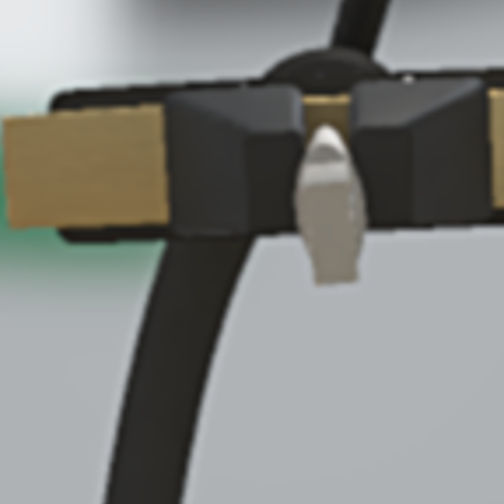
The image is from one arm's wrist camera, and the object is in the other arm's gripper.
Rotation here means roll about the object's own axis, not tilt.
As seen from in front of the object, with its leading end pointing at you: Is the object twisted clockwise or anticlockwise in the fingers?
Anticlockwise
